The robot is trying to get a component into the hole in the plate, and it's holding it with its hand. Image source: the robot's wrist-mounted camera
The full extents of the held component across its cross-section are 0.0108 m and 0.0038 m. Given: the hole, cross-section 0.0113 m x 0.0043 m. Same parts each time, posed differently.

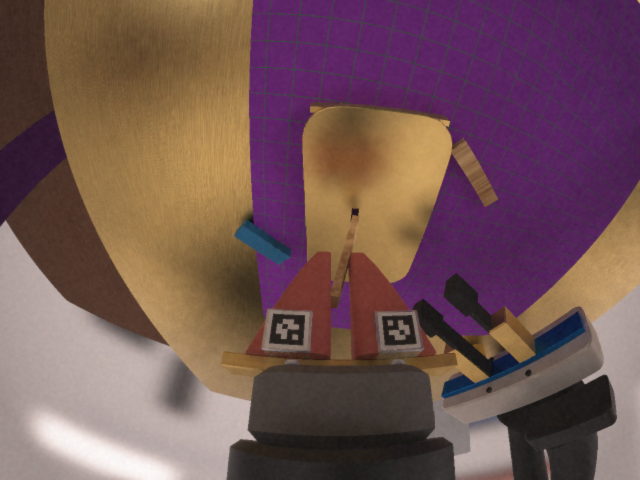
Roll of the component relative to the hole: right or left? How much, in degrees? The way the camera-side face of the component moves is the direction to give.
0°

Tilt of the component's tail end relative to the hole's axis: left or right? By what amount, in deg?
11° left
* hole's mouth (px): [354, 215]
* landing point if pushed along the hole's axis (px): [355, 212]

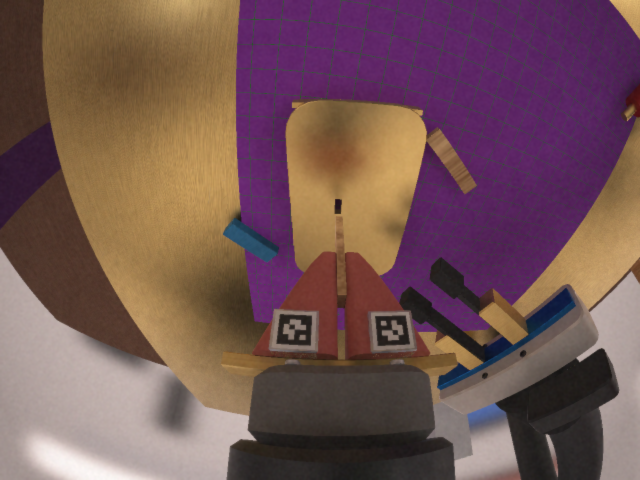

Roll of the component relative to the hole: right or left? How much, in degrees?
0°

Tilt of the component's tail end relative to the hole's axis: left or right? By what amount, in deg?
0°
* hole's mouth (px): [338, 206]
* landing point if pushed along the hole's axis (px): [337, 206]

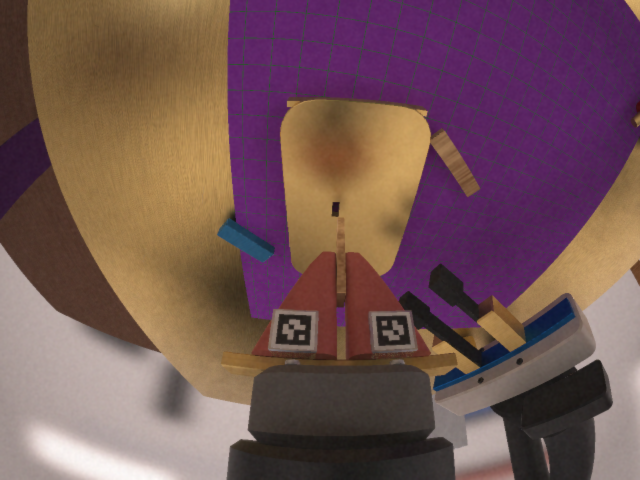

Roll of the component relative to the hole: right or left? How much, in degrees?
1° left

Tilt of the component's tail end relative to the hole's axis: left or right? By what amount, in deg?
1° left
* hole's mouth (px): [335, 209]
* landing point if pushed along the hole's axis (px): [339, 213]

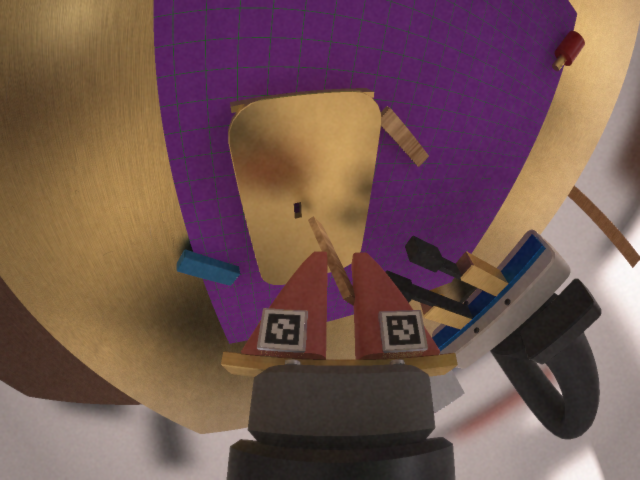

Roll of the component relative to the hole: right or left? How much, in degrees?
31° left

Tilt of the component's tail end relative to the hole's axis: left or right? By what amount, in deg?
1° left
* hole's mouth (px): [297, 210]
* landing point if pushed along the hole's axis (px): [310, 213]

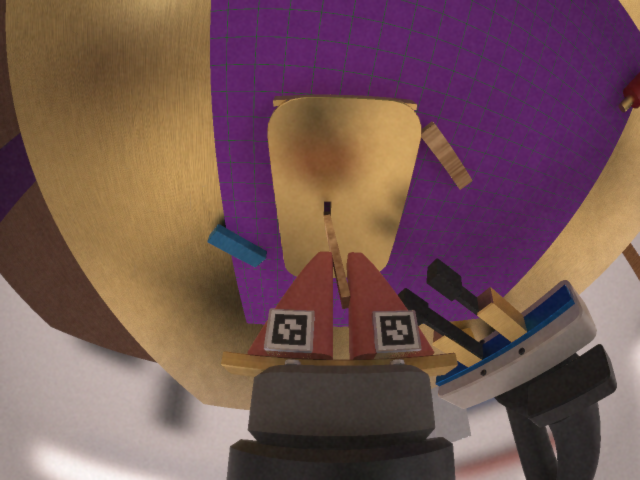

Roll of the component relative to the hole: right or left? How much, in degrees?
6° left

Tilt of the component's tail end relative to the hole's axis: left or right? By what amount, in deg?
6° right
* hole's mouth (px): [327, 209]
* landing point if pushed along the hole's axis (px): [326, 212]

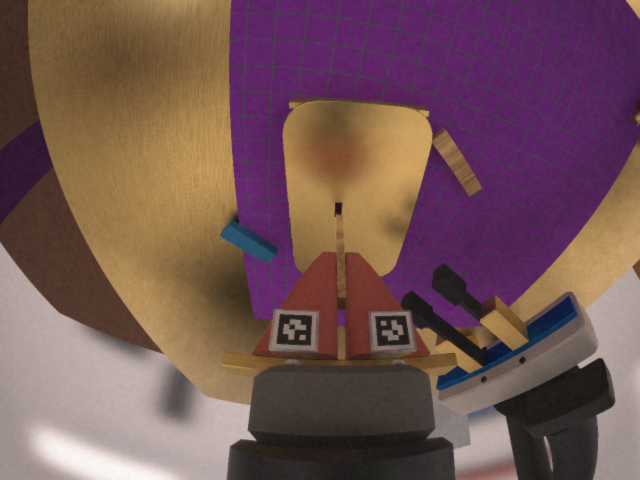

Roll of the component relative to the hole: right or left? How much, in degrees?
0°

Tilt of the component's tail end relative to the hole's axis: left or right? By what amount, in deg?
0°
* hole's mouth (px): [338, 210]
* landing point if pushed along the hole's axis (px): [338, 210]
